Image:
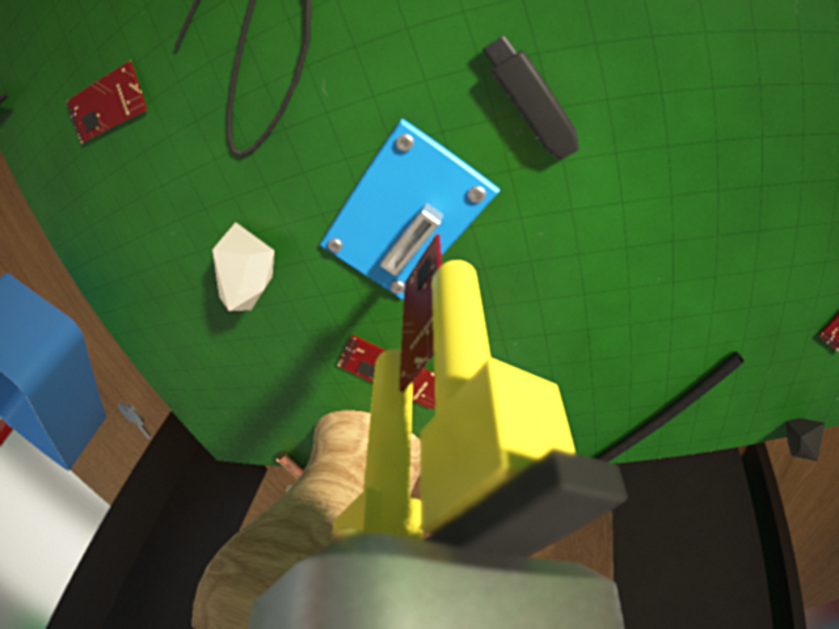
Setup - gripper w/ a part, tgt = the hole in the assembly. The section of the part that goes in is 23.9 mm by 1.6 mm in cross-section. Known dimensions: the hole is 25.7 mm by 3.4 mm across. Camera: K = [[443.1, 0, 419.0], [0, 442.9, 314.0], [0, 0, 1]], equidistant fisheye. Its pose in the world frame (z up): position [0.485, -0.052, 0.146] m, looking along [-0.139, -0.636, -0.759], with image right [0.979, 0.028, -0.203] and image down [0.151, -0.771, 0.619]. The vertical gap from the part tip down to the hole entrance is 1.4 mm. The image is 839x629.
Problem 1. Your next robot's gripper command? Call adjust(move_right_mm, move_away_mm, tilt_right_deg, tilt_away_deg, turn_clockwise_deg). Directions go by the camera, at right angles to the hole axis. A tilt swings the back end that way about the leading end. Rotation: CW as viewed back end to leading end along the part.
adjust(-6.3, -2.2, -11, 4, 5)
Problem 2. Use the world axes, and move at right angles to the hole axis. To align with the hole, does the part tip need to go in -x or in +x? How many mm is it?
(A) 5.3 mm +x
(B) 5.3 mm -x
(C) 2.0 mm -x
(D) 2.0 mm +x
B
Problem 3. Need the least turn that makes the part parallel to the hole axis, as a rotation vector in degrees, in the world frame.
[1, -11, 0]
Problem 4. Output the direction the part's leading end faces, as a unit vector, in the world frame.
[-0.20, -0.01, -0.98]
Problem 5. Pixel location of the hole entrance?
x=408, y=245
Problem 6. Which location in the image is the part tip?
x=421, y=259
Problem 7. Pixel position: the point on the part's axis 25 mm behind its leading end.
x=421, y=300
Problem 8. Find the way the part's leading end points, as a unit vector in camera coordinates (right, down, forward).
[0.00, -0.63, 0.78]
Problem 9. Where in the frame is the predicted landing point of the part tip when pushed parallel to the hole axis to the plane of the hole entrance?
x=422, y=257
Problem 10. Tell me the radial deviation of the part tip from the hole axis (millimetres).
6.7
